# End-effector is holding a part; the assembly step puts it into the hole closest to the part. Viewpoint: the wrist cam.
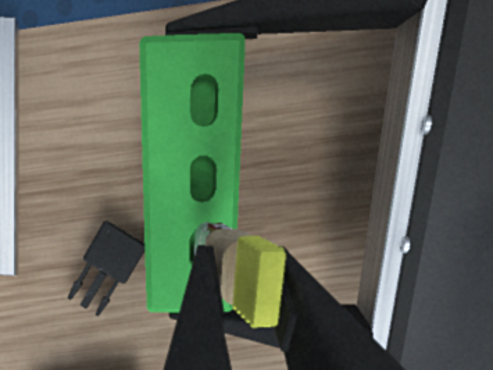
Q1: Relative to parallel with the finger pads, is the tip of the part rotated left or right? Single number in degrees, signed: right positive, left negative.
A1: -10
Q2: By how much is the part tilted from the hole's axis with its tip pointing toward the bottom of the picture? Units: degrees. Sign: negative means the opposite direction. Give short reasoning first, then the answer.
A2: Tip at x=205, y=243
50 mm back along its center line: x=268, y=289
If it were straight, that would be at x=226, y=291
The difference has a component of 0.7 px toward the top of the picture
At about 4.45 px/mm, that's 0.7 / 4.45 = 0.2 mm
Its tail end leans asin(0.2 / 50) = 0° that way
So: 0
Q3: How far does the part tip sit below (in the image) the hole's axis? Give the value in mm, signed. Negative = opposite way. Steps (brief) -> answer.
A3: Tip at x=205, y=243, hole at x=201, y=249
Gap along the axis ≈ 11.2 mm
Pushed straight in, it lands at x=202, y=236
Its miss has a component of 13.4 px toward the top of the picture
Scale that way ≈ 2.95 px/mm
Offset = 13.4 / 2.95 = 4.5 mm
So: -4.5
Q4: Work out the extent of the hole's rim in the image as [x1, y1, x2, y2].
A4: [189, 228, 214, 270]
